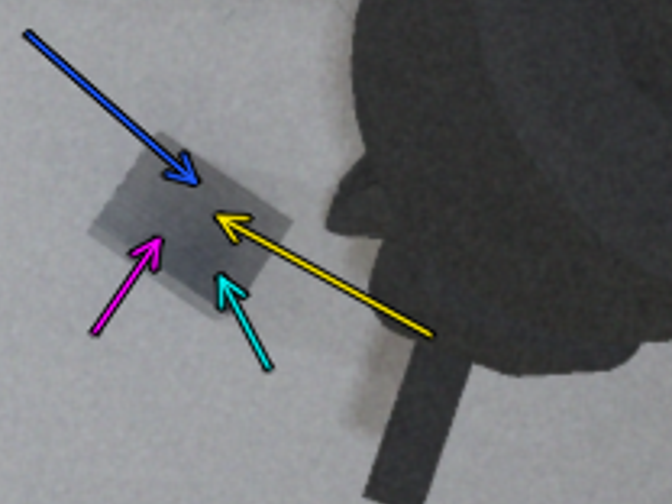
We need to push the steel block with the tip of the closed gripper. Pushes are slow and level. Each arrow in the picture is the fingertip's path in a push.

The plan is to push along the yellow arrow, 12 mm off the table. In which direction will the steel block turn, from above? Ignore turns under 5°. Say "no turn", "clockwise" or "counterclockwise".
counterclockwise
